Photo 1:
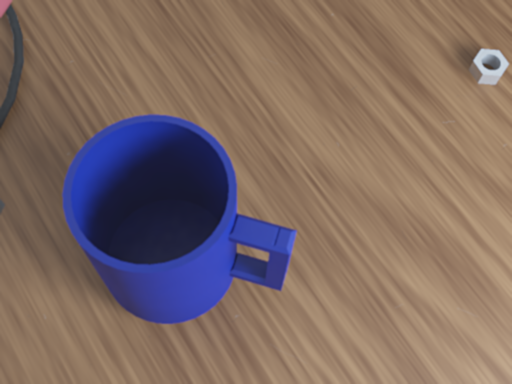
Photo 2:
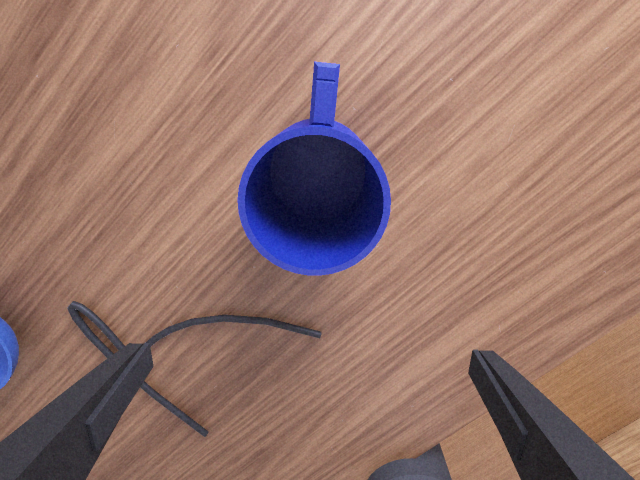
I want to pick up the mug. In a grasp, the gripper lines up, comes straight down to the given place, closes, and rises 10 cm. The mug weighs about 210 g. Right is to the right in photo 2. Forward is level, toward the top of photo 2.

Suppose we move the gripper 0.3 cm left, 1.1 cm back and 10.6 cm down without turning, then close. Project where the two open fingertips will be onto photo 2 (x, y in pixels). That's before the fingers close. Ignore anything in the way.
[231, 251] and [394, 254]

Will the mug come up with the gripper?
No
